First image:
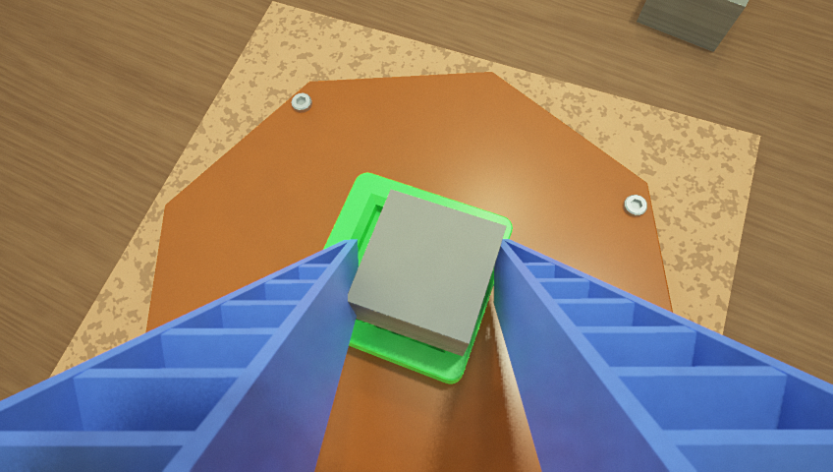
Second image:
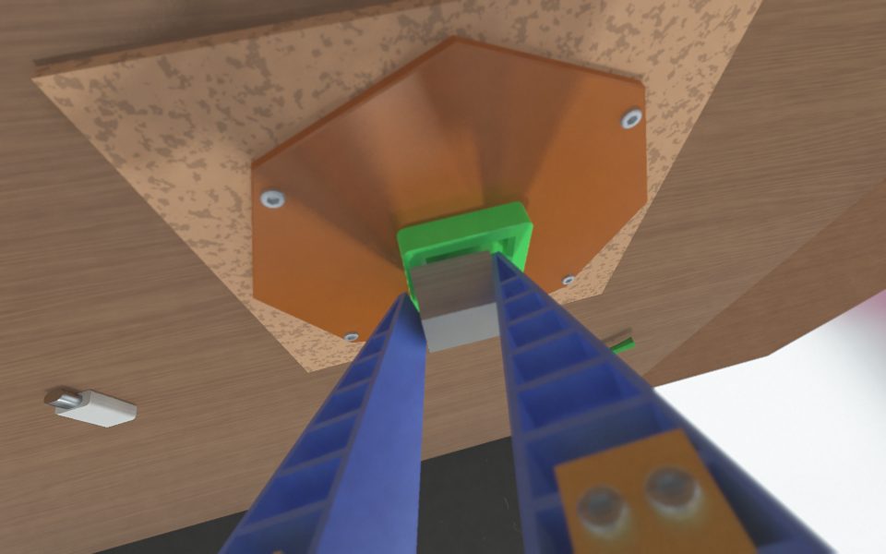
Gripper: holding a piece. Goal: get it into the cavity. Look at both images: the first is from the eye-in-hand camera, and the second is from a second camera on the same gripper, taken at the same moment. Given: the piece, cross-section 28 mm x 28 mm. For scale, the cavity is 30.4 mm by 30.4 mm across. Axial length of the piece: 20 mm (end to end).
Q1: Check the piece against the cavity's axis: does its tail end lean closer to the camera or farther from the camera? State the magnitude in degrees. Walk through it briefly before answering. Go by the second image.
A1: Leading end at [451, 279]
20 mm back along its center line: [465, 327]
If it were straight, that would be at [467, 327]
The difference has a component of 0.0 px farther from the camera
At about 1.19 px/mm, that's 0.0 / 1.19 = 0.0 mm
Its tail end leans asin(0.0 / 20) = 0° that way
=> 0°

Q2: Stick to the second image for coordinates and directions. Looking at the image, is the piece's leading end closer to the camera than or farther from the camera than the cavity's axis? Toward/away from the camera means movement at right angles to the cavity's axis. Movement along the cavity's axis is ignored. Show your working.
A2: The second image: leading end at [451, 279], cavity at [468, 274]
The first image: leading end at [427, 286], cavity at [405, 268]
Let g be the gap along the axis, d the offset away from the second image's camera, and s the offset to the right in the second image
s ≈ -6.8 mm
In the second image it looks -0.3 mm out along the axis: 0.86 g + 0.51 d + 0.01 s = -0.3
In the first image it looks -5.7 mm out along the axis: 0.3 g + 0.86 d + 0.4 s = -5.7
Solving: g = 2.3 mm, d = -4.3 mm
=> Closer

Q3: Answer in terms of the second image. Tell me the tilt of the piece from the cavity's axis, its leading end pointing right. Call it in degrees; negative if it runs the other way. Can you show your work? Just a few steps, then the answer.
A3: Leading end at [451, 279]
20 mm back along its center line: [465, 327]
If it were straight, that would be at [467, 327]
The difference has a component of 1.9 px left
At about 2.9 px/mm, that's 1.9 / 2.9 = 0.7 mm
Its tail end leans asin(0.7 / 20) = 2° that way, so its leading end points right
=> 2

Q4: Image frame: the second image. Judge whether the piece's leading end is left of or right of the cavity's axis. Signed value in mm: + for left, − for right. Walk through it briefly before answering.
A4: Leading end at [451, 279], cavity at [468, 274]
Gap along the axis ≈ 2.3 mm
Pushed straight in, it lands at [449, 274]
Its miss has a component of 18.2 px left
Scale that way ≈ 2.66 px/mm
Offset = 18.2 / 2.66 = 6.8 mm
=> 6.8

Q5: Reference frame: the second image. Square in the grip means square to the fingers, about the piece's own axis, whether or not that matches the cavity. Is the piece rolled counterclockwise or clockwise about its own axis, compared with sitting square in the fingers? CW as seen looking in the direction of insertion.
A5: Clockwise

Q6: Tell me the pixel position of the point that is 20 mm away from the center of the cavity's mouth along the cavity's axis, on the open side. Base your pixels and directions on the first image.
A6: [399, 242]

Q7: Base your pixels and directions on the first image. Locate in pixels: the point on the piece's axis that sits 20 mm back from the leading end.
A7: [427, 262]

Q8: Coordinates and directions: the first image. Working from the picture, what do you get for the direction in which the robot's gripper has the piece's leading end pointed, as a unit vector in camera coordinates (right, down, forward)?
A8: [0.01, 0.33, 0.94]

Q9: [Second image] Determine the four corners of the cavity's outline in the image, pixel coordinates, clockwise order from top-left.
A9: [426, 261], [510, 240], [503, 284], [432, 303]

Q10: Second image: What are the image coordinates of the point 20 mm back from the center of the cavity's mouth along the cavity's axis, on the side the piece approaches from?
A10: [485, 319]

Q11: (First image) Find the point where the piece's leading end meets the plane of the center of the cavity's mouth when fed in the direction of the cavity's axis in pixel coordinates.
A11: [428, 288]
